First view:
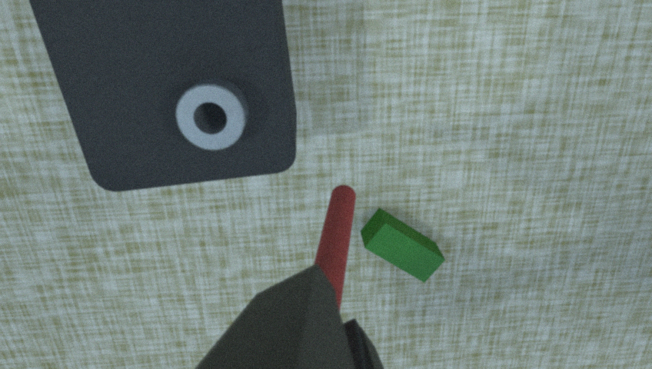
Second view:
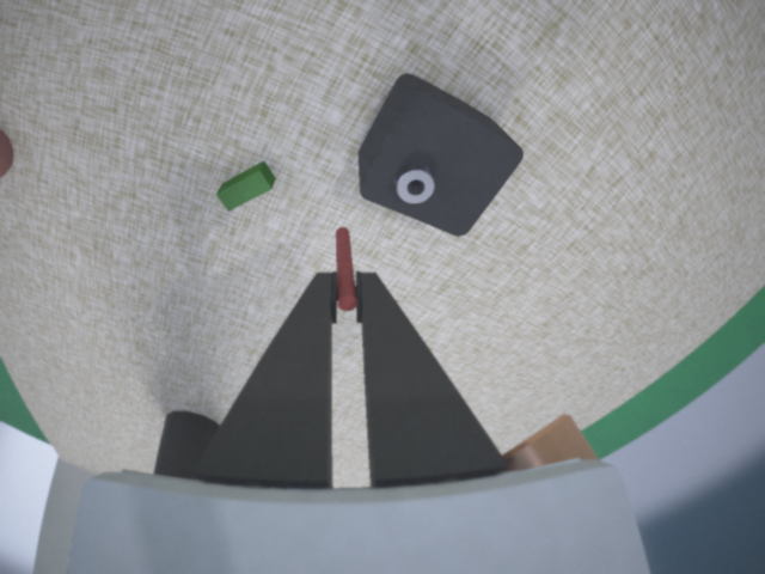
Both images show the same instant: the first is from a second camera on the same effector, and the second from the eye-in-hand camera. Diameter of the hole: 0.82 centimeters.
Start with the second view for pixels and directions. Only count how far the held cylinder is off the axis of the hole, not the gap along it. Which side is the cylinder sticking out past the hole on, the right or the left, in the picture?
left

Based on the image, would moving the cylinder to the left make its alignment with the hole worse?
Yes

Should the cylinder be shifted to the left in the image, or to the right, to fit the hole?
It should be shifted to the right.

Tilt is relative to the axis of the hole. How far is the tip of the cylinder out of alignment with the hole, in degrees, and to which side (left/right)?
4 degrees, left

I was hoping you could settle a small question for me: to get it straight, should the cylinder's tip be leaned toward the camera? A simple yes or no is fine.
Yes

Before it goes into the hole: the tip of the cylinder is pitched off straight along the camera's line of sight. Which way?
Away from the lens

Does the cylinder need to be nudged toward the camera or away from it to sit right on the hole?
Toward it

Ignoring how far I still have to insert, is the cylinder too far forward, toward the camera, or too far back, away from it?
It's too far back.

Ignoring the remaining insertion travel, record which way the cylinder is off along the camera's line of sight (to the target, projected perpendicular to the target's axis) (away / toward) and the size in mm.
Away, 13.9 mm
